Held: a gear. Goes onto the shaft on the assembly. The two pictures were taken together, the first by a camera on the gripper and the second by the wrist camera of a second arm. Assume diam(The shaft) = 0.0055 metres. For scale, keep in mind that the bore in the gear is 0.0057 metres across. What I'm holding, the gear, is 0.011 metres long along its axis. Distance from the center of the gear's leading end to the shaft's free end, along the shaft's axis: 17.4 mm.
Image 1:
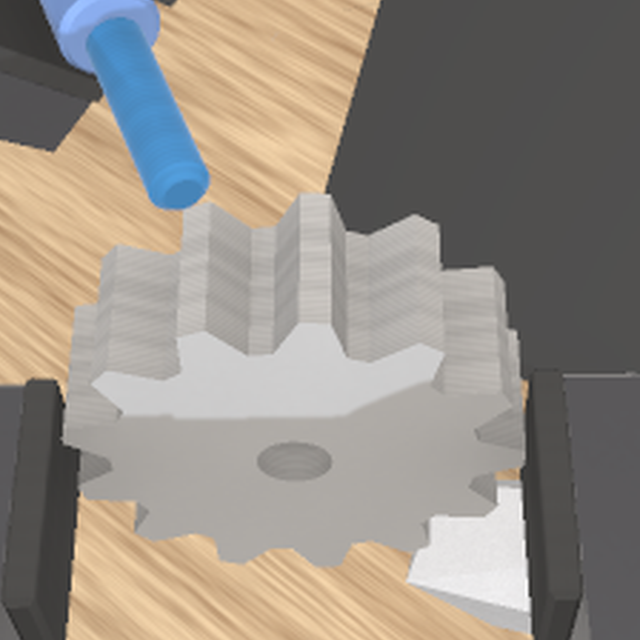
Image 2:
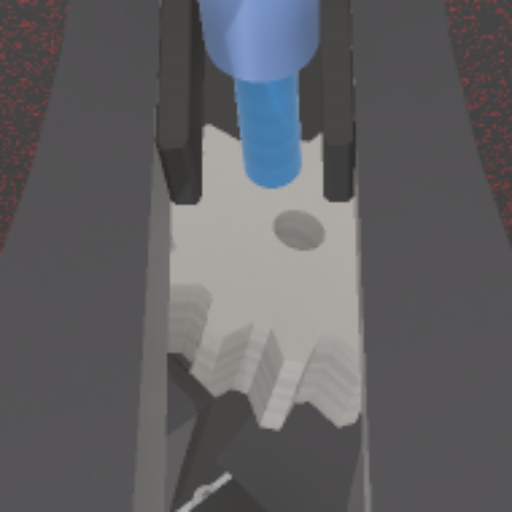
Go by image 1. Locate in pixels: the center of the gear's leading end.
[296, 342]

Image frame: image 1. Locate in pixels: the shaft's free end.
[183, 195]

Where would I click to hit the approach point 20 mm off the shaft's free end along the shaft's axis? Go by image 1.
[264, 375]

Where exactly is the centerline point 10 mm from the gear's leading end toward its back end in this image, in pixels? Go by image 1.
[294, 450]

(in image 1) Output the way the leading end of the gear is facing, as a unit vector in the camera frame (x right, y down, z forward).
[0.00, -0.88, 0.48]

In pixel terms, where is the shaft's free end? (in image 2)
[273, 169]

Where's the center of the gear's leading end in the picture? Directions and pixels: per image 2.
[299, 229]

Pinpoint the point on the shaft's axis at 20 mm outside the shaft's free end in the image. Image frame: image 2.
[281, 267]

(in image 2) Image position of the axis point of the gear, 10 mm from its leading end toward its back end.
[277, 290]

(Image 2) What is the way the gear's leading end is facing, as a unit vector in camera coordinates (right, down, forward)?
[0.23, -0.75, -0.62]

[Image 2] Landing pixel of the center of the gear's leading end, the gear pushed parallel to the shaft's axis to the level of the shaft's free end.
[294, 141]

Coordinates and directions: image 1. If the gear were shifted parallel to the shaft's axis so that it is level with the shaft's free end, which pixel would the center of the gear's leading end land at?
[224, 188]

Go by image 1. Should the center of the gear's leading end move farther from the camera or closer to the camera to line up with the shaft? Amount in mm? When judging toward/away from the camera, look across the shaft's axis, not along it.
Closer, 1.4 mm

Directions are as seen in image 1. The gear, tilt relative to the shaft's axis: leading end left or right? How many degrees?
Right, 20.7°

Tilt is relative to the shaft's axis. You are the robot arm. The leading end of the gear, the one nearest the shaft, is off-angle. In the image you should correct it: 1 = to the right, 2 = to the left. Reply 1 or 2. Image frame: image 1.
2

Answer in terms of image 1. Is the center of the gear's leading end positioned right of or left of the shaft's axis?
Right

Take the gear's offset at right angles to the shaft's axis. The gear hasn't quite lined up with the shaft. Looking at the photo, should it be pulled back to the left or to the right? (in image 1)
It should be pulled back to the left.

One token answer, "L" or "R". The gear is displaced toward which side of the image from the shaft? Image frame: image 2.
R

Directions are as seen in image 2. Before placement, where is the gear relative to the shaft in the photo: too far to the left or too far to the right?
It's too far to the right.
